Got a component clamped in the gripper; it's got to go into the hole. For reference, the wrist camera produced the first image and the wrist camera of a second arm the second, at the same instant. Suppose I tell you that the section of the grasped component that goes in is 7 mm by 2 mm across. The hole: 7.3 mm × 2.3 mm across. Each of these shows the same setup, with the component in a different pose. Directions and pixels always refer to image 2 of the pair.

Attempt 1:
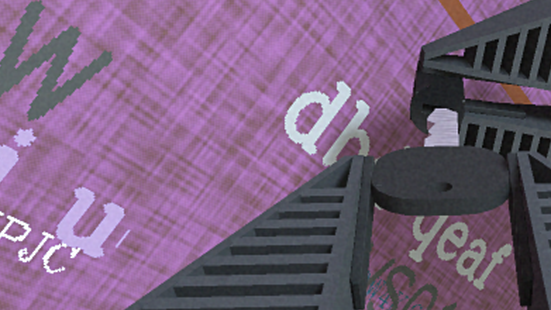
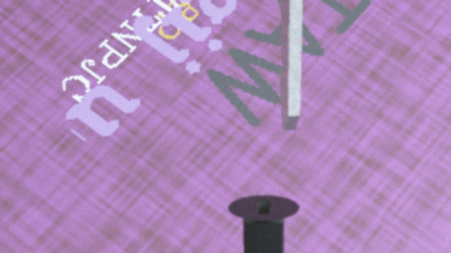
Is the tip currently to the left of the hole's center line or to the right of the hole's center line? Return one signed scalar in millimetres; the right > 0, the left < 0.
+4
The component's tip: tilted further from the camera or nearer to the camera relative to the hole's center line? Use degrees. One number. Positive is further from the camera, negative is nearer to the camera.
0
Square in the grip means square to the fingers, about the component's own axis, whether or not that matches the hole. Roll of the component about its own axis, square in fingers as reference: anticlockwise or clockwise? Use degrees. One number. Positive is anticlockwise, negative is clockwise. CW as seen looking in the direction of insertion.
0
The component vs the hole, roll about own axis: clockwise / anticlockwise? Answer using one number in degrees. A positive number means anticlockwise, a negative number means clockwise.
+12
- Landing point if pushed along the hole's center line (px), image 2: (287, 207)

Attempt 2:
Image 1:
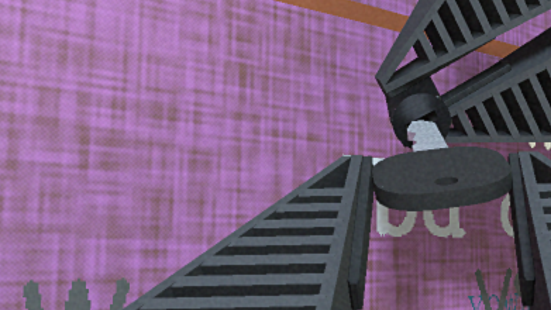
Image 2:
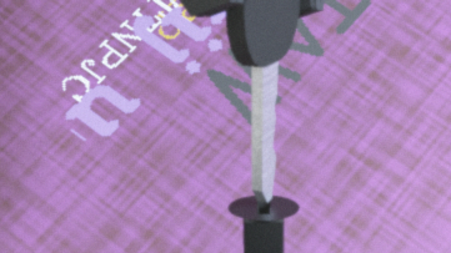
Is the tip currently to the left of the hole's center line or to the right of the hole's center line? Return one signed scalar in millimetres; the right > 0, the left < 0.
0
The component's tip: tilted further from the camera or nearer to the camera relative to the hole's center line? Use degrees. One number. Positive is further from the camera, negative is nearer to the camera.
+2
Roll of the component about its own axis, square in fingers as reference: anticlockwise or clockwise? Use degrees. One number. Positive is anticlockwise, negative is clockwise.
+3
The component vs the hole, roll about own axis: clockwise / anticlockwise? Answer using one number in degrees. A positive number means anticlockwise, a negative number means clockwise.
-22
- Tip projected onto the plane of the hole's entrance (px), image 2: (264, 205)

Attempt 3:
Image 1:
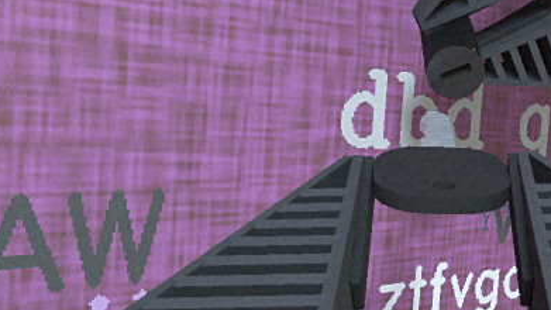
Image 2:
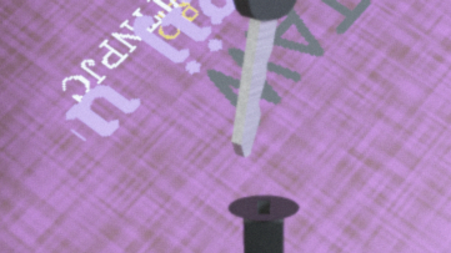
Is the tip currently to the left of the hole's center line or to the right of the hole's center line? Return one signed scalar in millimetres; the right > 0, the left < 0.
-4
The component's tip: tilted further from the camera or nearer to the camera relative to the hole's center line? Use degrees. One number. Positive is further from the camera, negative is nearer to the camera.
+4
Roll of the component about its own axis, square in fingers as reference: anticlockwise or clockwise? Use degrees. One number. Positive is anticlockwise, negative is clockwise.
-4
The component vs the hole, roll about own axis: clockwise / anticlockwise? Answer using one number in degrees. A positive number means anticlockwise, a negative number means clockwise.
-25
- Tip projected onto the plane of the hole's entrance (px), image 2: (243, 192)

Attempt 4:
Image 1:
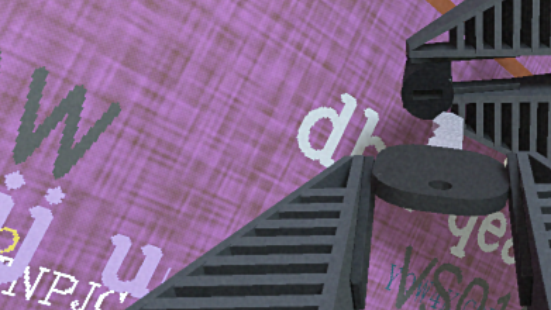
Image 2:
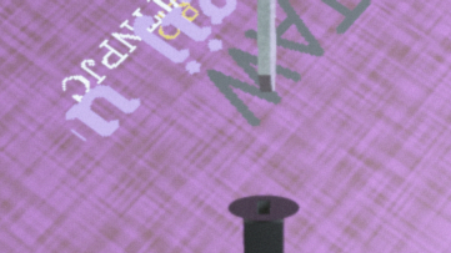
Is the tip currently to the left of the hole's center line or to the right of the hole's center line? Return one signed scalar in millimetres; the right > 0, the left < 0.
+1
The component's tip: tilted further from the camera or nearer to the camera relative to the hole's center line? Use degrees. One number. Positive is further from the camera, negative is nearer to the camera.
-2
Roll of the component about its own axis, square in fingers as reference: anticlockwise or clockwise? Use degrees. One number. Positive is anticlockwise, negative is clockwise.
-8
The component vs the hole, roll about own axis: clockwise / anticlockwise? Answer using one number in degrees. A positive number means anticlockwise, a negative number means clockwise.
-8
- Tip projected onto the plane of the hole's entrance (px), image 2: (267, 217)

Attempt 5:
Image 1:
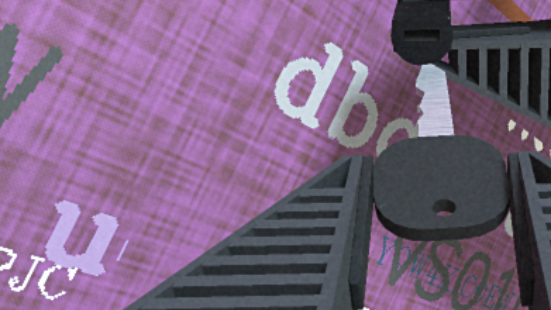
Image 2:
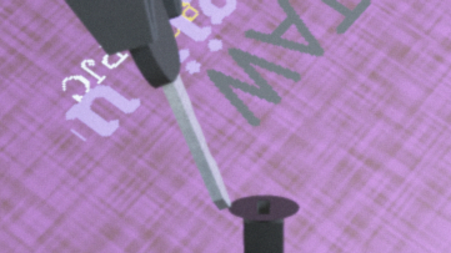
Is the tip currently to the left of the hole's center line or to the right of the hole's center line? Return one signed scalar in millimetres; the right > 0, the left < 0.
-7
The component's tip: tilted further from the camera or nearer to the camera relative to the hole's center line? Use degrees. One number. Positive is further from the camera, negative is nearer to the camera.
+4
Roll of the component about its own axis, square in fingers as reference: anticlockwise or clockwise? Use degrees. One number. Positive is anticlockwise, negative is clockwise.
-1
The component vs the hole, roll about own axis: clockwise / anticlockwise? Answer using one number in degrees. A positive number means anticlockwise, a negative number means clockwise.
0
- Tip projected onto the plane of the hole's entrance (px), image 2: (225, 209)

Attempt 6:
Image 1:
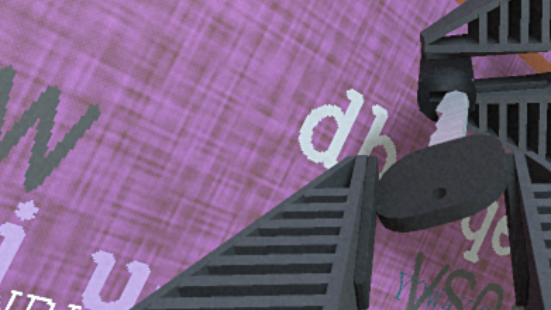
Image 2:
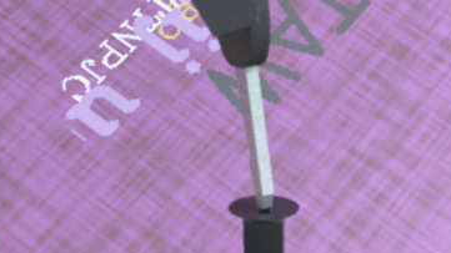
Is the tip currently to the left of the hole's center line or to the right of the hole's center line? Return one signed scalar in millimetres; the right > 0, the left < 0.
0
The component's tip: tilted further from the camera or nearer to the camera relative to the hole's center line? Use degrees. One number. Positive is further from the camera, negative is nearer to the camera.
-4
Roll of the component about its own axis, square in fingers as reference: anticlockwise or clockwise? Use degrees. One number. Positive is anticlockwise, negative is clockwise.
+19
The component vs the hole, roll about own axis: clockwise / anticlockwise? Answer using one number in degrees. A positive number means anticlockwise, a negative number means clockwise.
+18
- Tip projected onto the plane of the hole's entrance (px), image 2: (264, 209)
